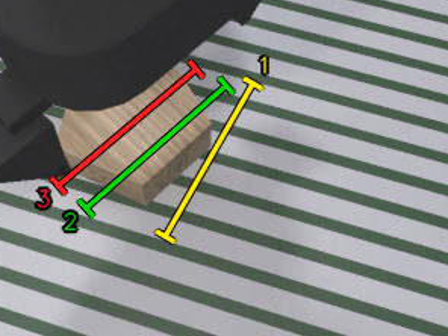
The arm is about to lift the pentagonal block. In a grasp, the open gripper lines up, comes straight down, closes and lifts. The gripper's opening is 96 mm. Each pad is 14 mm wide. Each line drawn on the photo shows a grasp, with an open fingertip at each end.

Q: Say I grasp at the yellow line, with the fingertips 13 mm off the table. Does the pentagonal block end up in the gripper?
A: No.
